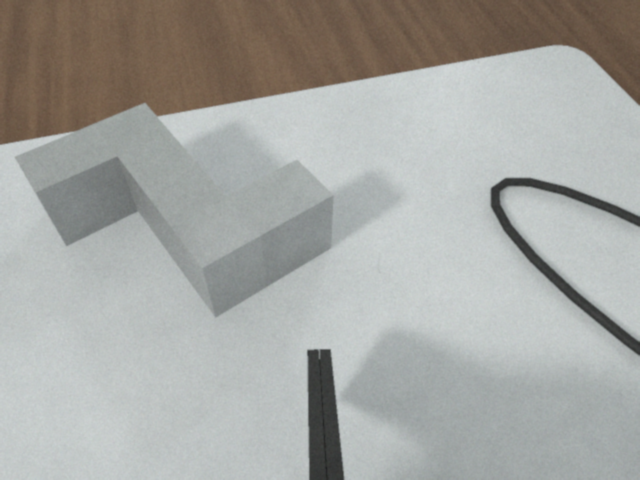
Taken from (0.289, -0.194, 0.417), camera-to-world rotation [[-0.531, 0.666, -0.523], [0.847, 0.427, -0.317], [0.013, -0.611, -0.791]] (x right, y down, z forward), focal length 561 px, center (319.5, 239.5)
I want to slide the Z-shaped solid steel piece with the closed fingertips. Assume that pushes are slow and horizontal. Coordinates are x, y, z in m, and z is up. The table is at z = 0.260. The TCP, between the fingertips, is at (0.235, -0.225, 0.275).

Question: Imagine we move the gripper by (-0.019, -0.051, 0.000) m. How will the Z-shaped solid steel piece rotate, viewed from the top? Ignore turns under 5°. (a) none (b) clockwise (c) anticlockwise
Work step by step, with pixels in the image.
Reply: The push goes from (319, 379) to (215, 248).
In the image, it goes mostly up.
The center of mass is at (178, 204).
The push's line passes through the center of mass.
Pushing up, through the center of mass, slides it with almost no turn.
Answer: a
